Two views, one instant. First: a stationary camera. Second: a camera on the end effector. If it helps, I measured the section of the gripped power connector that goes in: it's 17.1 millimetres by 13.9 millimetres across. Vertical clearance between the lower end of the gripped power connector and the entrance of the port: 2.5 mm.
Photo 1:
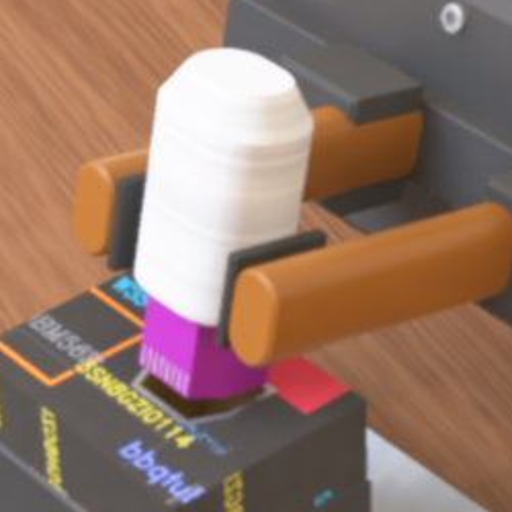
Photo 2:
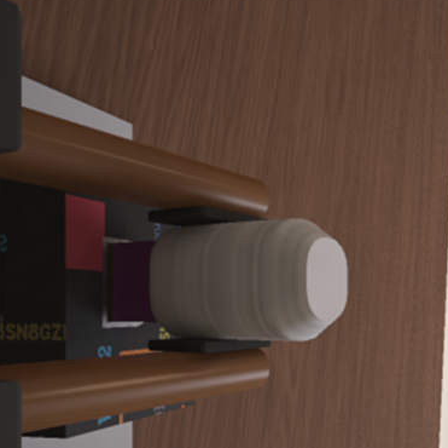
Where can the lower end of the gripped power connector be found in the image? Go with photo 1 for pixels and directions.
[196, 371]
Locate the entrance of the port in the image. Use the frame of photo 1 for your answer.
[197, 383]
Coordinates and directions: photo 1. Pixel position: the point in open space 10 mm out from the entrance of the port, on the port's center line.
[195, 332]
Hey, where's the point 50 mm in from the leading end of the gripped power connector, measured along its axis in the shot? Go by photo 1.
[240, 78]
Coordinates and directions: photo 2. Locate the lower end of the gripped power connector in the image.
[142, 283]
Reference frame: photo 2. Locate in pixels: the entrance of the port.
[132, 283]
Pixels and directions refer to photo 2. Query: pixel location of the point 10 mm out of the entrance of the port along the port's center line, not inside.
[171, 283]
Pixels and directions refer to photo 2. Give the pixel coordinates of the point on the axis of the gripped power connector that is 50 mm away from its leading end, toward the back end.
[323, 279]
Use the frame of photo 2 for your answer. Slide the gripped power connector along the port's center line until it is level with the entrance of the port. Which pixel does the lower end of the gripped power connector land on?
[132, 283]
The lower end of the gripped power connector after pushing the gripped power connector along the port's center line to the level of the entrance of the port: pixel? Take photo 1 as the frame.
[197, 384]
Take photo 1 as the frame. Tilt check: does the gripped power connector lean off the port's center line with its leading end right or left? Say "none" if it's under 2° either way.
Left
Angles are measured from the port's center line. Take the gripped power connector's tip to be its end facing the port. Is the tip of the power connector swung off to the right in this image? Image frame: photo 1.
No.
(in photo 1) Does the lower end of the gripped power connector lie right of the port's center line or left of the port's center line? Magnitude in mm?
0.0 mm
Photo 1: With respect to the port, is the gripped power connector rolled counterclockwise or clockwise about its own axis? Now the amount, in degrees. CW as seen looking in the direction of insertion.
0°
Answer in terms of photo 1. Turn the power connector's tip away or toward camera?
away
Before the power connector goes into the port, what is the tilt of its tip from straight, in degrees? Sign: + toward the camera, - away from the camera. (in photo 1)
+8°
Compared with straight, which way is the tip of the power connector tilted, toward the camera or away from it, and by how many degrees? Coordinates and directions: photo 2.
Away from the camera, 12°
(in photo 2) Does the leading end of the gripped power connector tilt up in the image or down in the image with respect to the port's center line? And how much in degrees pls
Down, 1°
